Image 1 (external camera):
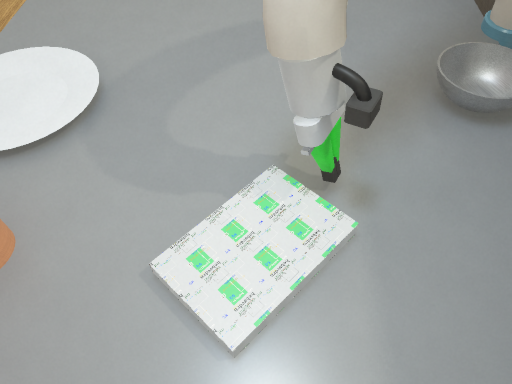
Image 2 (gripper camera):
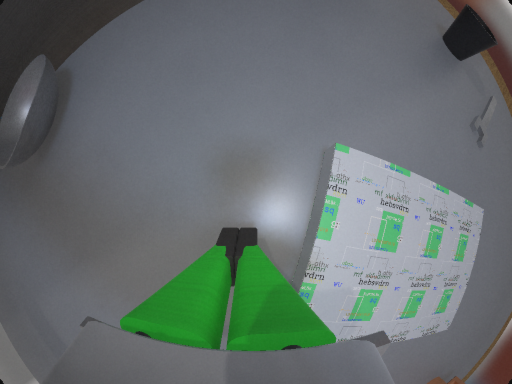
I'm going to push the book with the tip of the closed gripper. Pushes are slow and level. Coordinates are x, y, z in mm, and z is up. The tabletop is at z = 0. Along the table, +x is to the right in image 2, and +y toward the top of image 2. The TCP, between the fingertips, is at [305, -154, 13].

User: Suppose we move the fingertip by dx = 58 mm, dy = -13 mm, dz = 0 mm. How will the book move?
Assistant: It slides along with almost no turn.

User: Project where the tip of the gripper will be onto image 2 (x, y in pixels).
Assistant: [335, 258]

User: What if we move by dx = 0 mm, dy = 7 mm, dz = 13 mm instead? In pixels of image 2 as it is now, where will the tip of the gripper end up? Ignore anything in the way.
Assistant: [237, 233]

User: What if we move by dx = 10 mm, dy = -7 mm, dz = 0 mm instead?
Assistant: [257, 252]
